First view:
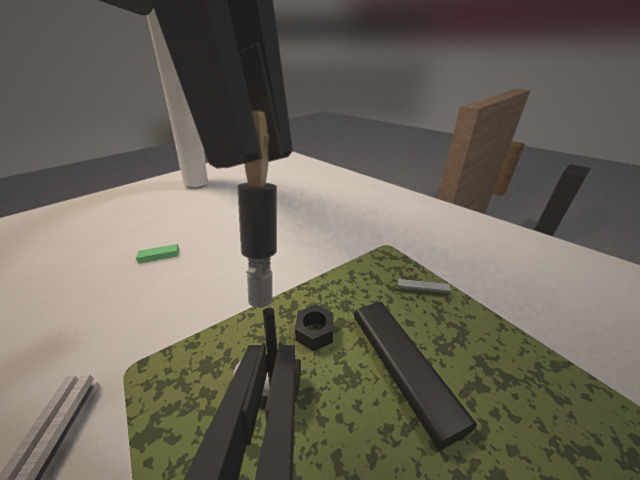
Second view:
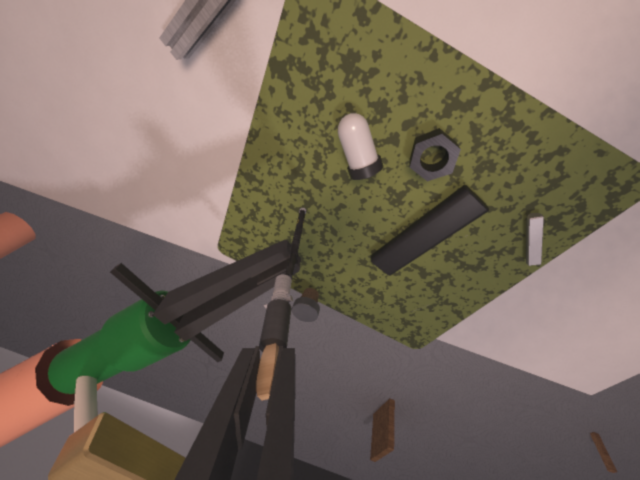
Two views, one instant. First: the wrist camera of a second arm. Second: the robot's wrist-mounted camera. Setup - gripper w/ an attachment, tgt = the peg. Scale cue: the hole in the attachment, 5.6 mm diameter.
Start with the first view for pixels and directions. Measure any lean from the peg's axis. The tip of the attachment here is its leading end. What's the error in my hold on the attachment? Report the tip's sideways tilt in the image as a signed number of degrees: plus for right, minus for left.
-4°
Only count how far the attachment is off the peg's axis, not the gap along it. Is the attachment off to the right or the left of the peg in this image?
The left
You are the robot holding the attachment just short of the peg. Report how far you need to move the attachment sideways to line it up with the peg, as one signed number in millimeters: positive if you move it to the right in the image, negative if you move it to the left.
+2.9 mm
